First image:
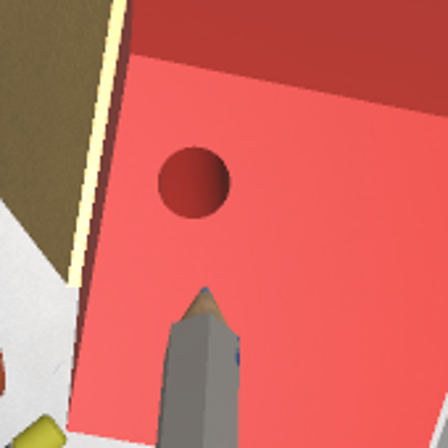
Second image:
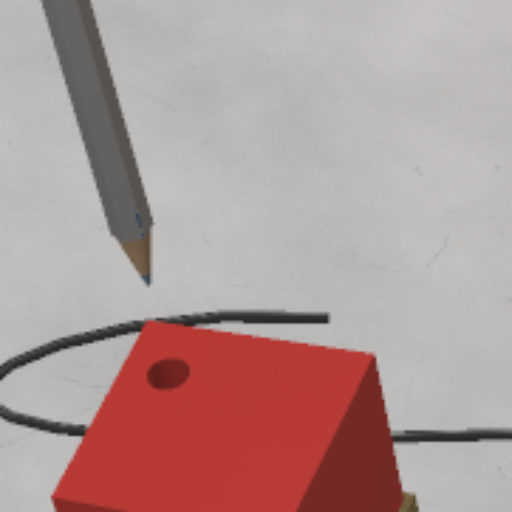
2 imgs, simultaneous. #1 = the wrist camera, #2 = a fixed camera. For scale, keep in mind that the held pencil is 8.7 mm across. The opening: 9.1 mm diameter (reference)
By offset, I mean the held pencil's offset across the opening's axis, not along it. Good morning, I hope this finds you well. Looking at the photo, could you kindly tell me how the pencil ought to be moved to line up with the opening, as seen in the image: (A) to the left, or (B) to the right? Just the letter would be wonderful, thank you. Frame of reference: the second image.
A
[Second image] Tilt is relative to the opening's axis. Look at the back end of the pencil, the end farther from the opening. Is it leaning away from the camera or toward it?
Away
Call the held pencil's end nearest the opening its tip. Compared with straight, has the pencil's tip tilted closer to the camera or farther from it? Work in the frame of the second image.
Closer to the camera.
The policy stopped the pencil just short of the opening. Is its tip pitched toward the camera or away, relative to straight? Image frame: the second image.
Its tip is pitched toward the camera.
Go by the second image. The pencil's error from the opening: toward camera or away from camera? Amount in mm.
Toward camera, 0.9 mm.
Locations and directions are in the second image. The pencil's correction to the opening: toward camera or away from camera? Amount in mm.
Away from camera, 0.9 mm.
